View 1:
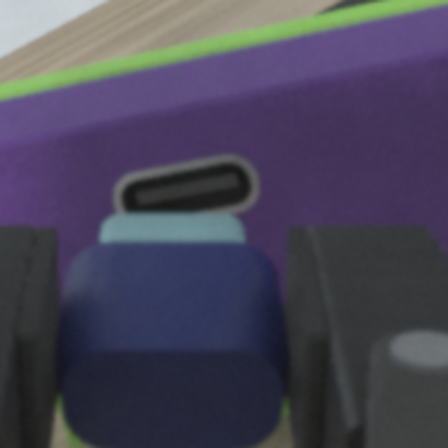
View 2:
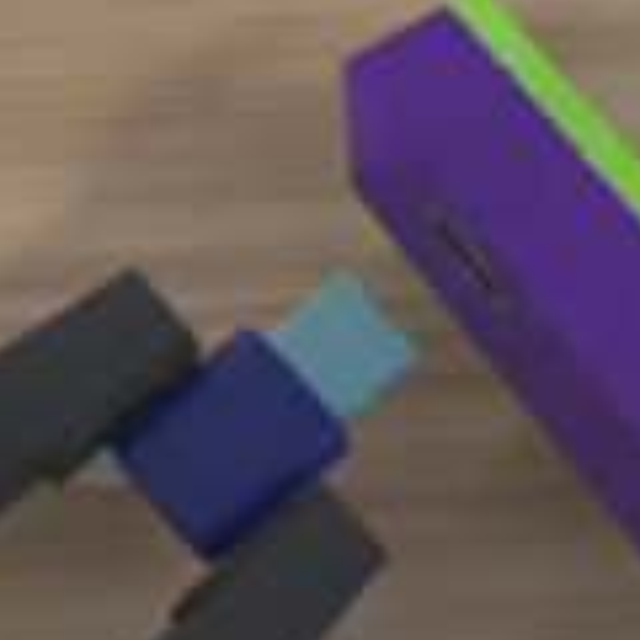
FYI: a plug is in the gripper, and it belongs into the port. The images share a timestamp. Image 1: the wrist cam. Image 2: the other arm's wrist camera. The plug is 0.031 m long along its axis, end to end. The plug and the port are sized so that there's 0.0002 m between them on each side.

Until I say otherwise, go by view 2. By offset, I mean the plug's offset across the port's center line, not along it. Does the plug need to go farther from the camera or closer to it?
Farther from the camera, by 1 mm.

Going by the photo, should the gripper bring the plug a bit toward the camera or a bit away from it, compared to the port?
A bit away from the camera, 1 mm.

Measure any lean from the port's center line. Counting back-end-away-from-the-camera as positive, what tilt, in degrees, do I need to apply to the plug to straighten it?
3.2 degrees

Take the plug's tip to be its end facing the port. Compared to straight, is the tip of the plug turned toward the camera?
No

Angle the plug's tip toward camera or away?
toward

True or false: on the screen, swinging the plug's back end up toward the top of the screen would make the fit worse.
False

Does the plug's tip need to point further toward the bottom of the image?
Yes

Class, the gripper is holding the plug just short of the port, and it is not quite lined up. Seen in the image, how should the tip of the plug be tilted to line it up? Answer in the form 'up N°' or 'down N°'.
down 8.7°
